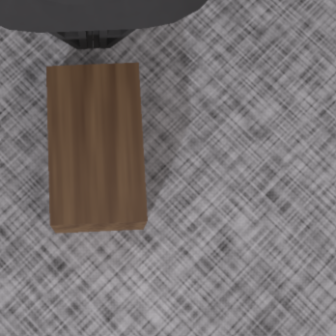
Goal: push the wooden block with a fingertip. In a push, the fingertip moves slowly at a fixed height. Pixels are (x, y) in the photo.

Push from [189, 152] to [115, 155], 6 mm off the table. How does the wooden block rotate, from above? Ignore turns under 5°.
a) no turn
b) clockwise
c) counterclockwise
a
